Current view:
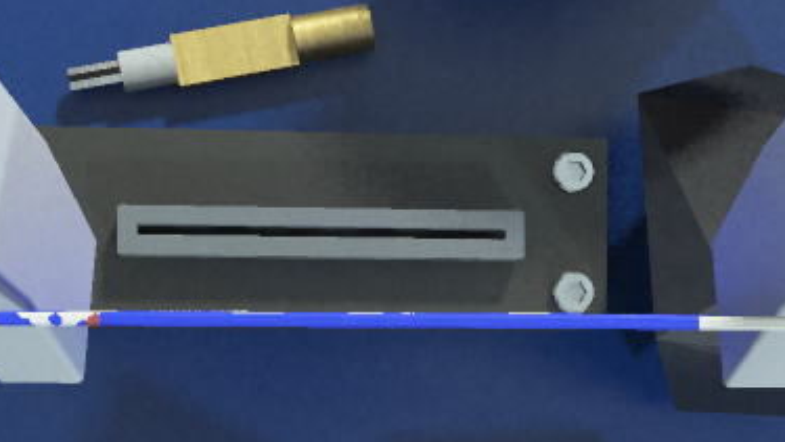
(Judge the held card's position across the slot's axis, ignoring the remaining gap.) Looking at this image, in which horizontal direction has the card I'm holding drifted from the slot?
To the right.
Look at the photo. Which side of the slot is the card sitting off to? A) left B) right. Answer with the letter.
B
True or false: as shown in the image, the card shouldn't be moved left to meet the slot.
False
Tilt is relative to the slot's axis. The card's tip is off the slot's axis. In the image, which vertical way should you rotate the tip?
Down
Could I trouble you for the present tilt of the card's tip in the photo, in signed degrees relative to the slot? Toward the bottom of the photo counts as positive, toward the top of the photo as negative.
-2°
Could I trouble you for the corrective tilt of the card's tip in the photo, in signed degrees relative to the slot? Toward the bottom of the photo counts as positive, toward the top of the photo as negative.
+2°
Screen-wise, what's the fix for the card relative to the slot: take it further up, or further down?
Take it further up on the screen.
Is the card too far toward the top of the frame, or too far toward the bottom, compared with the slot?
Too far toward the bottom
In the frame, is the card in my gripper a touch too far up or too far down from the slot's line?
down
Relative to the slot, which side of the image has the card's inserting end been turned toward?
Right
